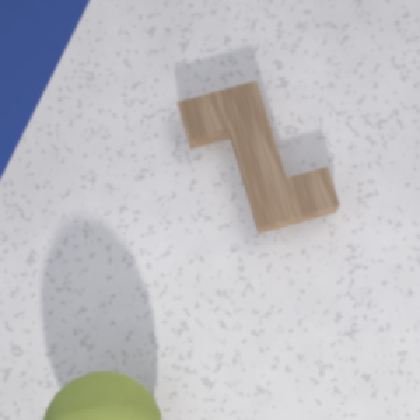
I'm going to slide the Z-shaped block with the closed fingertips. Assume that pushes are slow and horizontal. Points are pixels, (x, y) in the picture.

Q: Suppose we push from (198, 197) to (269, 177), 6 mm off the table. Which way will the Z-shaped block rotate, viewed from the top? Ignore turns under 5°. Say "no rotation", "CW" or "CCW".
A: CCW
